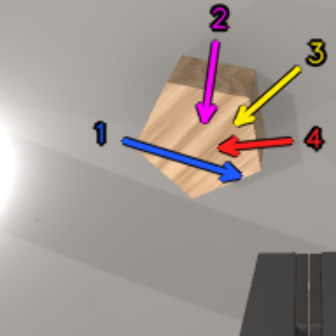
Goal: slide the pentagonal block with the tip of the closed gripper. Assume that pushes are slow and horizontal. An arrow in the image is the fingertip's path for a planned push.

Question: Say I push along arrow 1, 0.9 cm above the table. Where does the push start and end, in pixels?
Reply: From (124, 140) to (238, 175)

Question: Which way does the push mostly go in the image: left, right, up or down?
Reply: right

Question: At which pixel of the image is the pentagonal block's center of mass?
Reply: (206, 123)

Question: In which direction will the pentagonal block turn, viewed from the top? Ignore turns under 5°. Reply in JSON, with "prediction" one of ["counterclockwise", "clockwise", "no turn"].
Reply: {"prediction": "counterclockwise"}
